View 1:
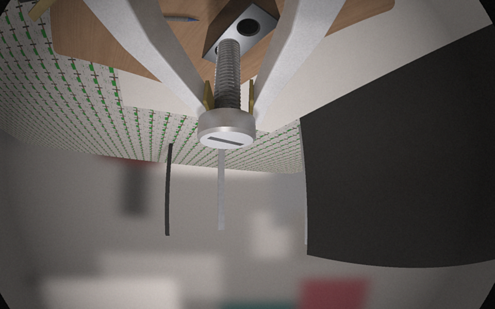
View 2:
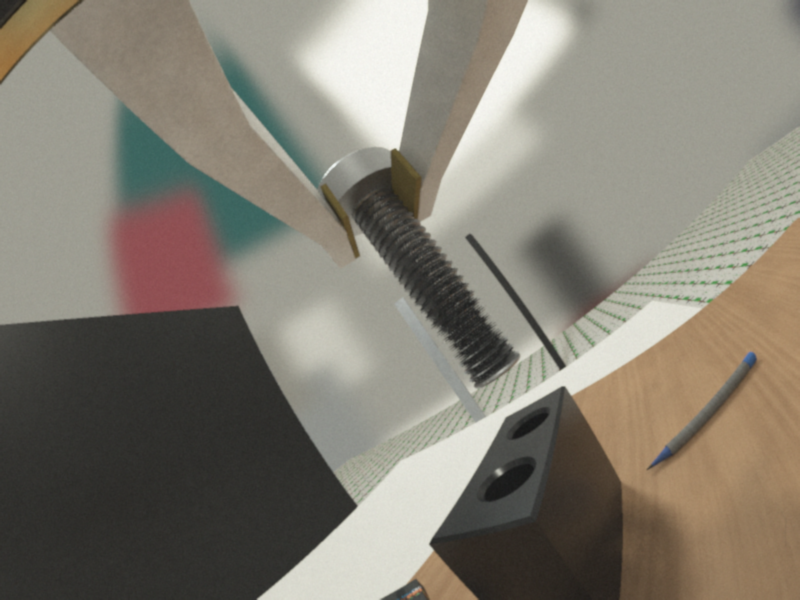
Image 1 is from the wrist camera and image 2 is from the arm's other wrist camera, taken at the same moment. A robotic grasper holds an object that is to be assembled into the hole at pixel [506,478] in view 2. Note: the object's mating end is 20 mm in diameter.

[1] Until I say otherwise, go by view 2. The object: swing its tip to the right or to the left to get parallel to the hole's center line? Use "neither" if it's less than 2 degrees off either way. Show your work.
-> Tip at (498, 372)
50 mm back along its center line: (413, 256)
If it were straight, that would be at (415, 255)
The difference has a component of 2.1 px to the left
At about 2.79 px/mm, that's 2.1 / 2.79 = 0.8 mm
Its back end leans asin(0.8 / 50) = 1° that way, so its tip points to the right
=> neither
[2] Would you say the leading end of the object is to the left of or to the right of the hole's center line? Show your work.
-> Tip at (498, 372), hole at (506, 478)
Gap along the axis ≈ 34.0 mm
Pushed straight in, it lands at (548, 448)
Its miss has a component of 52.4 px to the right
Scale that way ≈ 2.87 px/mm
Offset = 52.4 / 2.87 = 18.3 mm
=> right
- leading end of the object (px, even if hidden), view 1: (228, 46)
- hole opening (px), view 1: (248, 27)
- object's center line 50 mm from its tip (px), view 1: (227, 89)
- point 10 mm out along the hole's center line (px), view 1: (248, 32)
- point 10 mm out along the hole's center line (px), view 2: (491, 458)
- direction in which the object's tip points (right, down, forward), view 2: [0.57, 0.80, -0.21]
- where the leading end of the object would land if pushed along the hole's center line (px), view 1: (230, 26)
